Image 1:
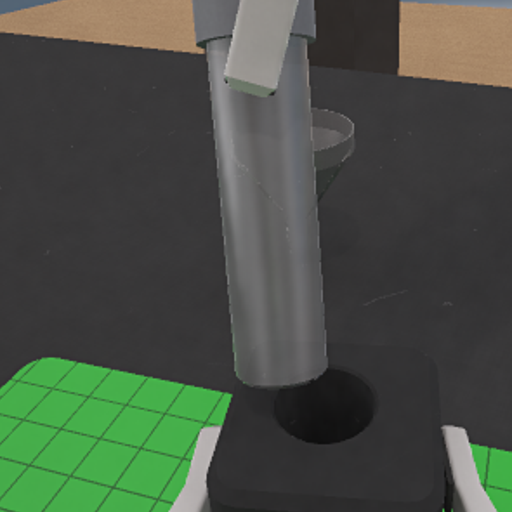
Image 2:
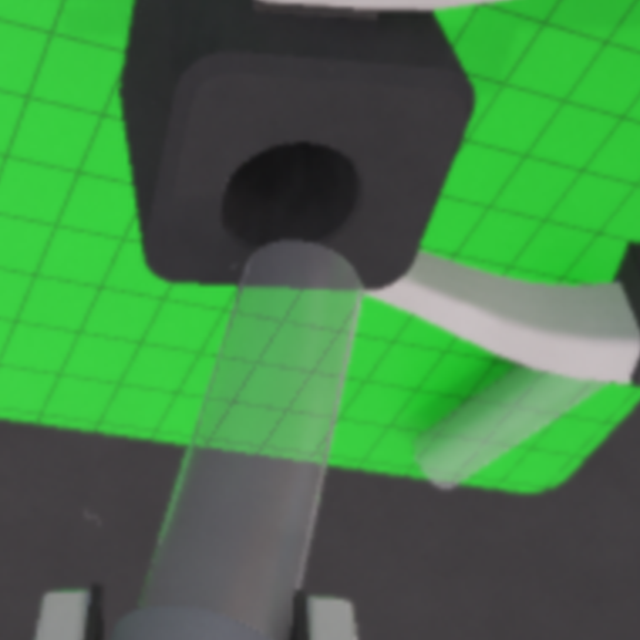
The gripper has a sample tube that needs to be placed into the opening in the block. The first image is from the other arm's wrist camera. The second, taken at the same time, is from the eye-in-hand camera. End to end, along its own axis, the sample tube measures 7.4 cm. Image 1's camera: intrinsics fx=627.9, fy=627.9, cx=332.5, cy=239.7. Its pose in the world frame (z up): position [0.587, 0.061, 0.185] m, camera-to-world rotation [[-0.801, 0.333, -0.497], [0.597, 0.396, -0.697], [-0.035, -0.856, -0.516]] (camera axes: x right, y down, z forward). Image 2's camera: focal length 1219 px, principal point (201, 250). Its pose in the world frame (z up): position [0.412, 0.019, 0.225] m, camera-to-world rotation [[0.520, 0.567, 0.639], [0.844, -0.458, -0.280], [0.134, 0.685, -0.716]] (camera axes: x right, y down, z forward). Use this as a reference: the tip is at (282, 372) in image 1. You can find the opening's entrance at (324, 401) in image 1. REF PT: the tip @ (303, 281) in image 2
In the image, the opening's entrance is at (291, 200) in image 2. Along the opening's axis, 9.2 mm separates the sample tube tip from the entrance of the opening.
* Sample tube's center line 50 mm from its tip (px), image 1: (262, 119)
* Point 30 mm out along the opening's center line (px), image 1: (321, 284)
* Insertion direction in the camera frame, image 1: [0.01, 0.86, 0.52]
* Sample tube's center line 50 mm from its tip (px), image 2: (230, 558)
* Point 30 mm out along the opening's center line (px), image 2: (334, 342)
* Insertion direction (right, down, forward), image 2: [-0.14, -0.67, 0.73]
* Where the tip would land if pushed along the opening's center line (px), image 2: (292, 241)
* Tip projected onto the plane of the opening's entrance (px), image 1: (284, 405)
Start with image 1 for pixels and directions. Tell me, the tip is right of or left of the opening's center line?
Left
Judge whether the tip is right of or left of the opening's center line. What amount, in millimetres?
Left, 8.4 mm
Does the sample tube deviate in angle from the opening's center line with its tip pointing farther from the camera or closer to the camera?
Closer
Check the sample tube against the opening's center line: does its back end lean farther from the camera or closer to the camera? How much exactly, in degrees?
Farther, 21.7 deg
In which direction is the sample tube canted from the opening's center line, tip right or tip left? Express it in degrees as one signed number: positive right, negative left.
1.2
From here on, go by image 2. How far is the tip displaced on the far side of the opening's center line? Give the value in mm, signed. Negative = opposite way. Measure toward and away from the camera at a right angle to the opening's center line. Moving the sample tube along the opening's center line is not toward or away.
8.2
